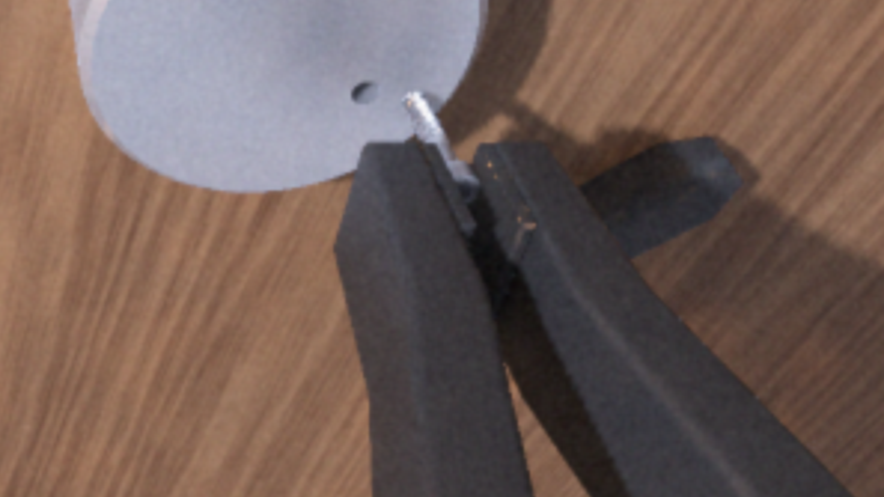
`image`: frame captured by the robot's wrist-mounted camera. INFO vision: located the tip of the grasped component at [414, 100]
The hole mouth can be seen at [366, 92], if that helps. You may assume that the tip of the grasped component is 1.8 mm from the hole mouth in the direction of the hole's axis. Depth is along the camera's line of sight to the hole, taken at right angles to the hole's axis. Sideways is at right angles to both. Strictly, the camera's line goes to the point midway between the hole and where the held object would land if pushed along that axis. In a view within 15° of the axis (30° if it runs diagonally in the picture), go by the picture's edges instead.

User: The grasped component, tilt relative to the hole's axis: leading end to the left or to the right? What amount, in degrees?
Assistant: Left, 2 degrees
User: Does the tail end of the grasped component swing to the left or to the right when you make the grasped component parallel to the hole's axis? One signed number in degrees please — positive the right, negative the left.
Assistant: -2
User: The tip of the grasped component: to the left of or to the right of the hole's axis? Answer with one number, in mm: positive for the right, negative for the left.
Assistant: +4.8
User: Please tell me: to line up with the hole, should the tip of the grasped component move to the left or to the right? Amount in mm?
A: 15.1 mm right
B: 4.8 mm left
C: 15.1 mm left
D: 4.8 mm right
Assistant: B
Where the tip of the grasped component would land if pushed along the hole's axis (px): [410, 91]
